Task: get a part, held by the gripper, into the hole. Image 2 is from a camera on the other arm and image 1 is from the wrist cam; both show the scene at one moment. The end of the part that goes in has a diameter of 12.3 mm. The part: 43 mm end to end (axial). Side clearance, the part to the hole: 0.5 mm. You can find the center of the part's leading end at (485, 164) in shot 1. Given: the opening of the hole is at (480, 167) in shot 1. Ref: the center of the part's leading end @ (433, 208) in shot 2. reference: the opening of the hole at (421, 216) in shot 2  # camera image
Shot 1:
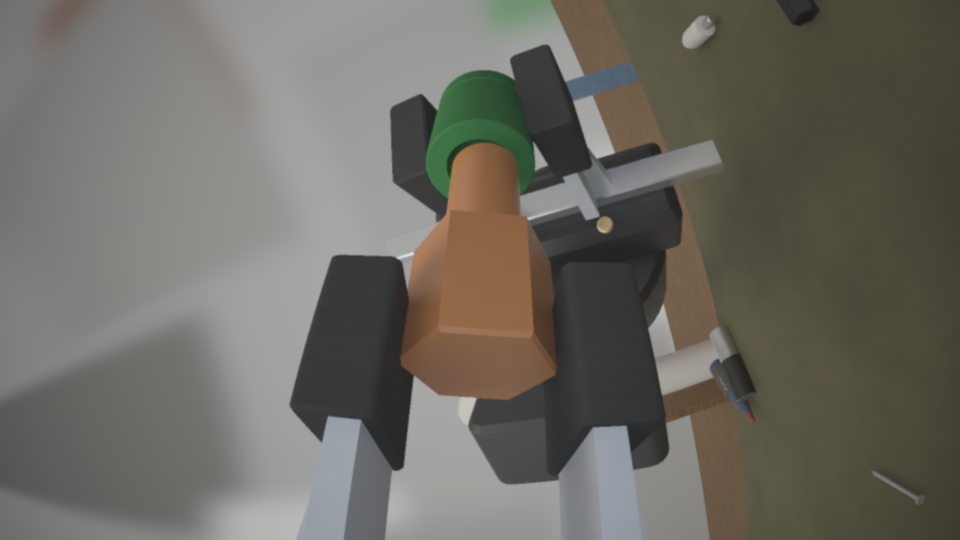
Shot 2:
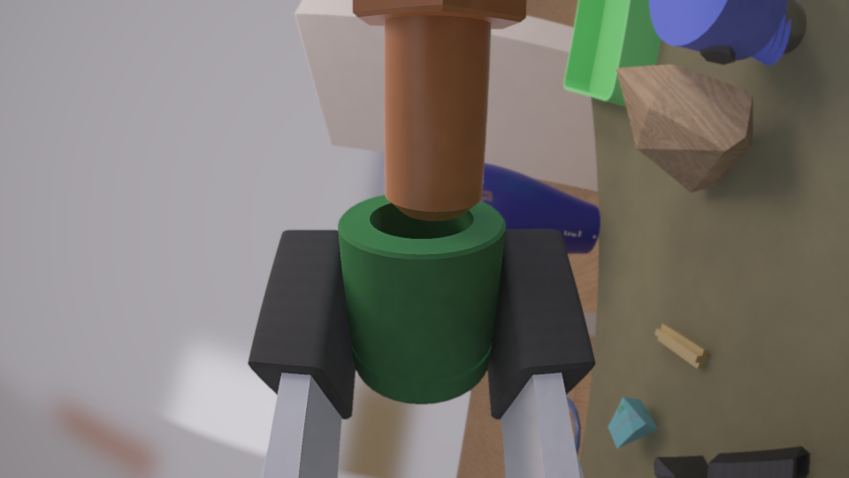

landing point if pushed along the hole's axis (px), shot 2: (433, 214)
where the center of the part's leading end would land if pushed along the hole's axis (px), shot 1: (485, 161)

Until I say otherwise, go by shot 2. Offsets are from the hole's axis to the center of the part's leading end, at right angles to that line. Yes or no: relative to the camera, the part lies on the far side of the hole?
Yes

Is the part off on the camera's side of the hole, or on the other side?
the other side
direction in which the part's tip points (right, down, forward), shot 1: [0.03, -0.74, 0.67]
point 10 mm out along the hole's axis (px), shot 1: (477, 201)
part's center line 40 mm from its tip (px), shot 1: (479, 350)
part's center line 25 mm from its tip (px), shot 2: (438, 7)

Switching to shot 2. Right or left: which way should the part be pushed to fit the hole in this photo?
It should be pushed to the left.

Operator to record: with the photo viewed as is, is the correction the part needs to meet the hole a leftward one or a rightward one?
Leftward
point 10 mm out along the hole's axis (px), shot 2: (421, 139)

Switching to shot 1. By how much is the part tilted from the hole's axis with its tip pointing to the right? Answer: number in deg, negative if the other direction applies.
-1

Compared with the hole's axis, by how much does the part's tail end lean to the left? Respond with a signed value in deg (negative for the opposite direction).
-1
